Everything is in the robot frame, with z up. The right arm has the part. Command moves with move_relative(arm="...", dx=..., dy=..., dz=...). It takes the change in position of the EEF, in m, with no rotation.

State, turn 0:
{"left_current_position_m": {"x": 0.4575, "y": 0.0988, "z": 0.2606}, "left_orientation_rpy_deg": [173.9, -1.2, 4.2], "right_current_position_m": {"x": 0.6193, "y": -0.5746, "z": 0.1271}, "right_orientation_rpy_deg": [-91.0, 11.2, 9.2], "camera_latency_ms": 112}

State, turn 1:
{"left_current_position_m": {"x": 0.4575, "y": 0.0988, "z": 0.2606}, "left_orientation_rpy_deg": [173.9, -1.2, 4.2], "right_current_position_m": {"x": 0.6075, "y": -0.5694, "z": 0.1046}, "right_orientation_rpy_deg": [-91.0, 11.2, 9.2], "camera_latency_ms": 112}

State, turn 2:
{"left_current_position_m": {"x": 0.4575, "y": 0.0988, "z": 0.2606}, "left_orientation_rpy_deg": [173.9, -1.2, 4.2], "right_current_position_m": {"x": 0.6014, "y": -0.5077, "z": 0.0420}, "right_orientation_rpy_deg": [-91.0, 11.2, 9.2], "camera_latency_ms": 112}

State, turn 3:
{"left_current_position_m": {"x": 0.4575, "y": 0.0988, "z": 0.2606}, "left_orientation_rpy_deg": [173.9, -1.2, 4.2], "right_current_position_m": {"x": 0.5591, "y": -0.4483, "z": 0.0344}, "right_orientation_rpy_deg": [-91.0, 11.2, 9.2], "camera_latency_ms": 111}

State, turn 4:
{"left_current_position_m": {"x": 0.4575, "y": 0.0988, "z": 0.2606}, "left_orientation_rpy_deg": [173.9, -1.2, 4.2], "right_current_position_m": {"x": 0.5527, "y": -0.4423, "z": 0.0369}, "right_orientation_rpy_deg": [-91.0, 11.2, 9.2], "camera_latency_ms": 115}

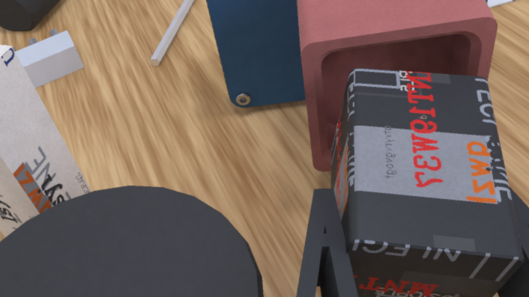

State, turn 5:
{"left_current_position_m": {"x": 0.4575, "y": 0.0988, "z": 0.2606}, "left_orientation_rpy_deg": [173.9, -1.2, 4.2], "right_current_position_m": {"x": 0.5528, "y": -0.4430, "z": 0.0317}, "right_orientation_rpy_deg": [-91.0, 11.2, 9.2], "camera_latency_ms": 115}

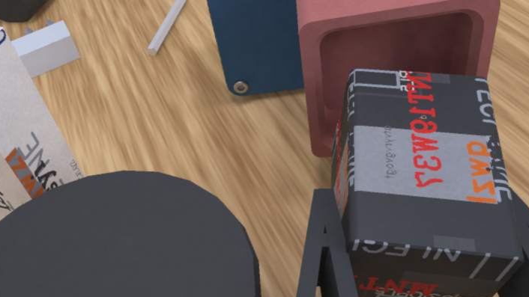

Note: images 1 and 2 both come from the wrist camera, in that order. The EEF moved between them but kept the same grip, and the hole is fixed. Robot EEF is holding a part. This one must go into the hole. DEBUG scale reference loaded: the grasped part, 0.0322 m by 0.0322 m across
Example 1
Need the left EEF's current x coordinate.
0.4575 m

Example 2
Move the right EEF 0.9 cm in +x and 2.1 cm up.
move_relative(arm="right", dx=0.0090, dy=0.0000, dz=0.0210)
